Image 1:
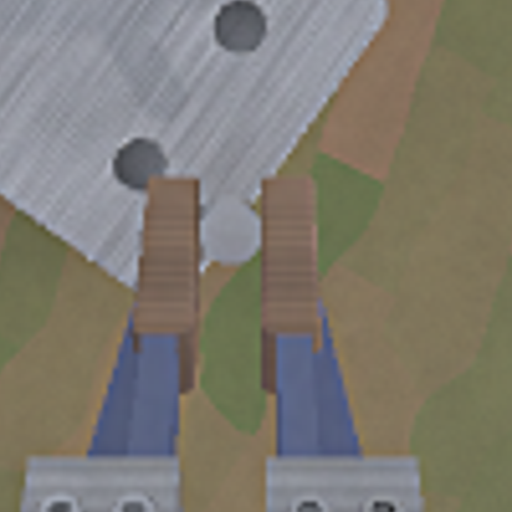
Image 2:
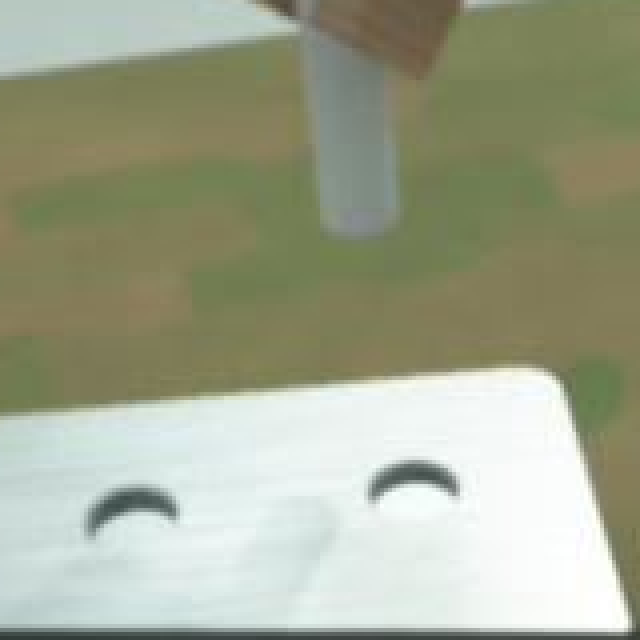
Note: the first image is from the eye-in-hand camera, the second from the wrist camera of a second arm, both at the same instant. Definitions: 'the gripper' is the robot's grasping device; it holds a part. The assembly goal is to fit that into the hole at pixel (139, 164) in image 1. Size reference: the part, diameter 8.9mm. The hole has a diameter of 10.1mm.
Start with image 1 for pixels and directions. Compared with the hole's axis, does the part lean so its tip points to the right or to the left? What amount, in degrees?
1° left
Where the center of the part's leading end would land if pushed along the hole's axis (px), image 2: (373, 390)
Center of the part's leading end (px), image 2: (360, 216)
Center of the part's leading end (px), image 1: (230, 220)
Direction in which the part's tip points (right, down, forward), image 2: [0.07, 0.80, 0.59]
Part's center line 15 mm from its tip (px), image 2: (347, 99)
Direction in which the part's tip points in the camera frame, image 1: [-0.02, -0.03, 1.00]

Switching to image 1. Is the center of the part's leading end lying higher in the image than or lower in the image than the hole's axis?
Lower

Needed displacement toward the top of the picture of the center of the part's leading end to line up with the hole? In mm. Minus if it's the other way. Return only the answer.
9.0
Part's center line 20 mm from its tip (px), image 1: (230, 226)

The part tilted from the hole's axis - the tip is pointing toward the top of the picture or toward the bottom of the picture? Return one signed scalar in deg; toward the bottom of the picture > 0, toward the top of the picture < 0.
1
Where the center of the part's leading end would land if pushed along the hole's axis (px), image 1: (232, 212)
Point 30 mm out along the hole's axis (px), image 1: (121, 167)
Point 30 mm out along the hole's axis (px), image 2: (400, 270)
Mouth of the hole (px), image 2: (413, 488)

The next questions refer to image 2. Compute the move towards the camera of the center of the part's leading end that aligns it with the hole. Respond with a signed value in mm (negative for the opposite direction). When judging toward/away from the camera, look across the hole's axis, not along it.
19.6
